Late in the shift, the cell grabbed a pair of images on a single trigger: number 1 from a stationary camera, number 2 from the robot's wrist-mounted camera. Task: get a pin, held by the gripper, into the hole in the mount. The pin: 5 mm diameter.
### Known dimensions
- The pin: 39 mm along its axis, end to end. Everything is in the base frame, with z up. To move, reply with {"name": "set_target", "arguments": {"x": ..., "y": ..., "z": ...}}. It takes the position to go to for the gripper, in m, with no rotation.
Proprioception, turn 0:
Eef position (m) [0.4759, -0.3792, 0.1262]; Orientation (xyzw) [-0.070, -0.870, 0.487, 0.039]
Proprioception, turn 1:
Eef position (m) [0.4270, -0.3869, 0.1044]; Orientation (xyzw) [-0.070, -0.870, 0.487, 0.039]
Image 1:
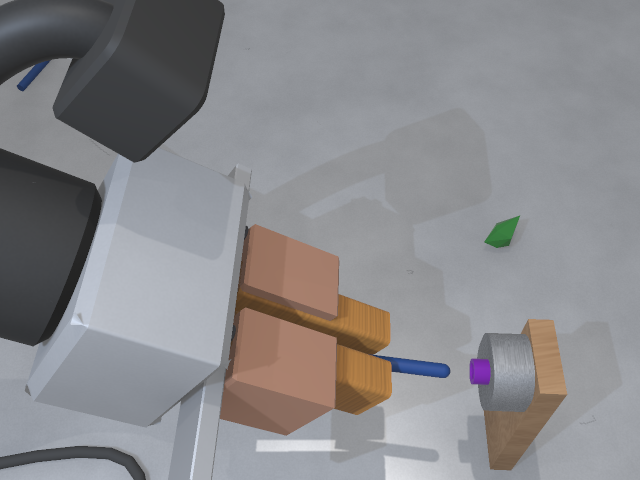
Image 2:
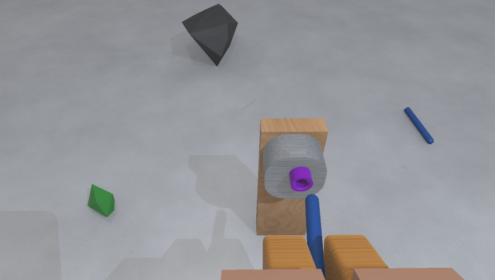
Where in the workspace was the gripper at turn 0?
[0.4759, -0.3792, 0.1262]
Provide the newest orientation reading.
[-0.070, -0.870, 0.487, 0.039]
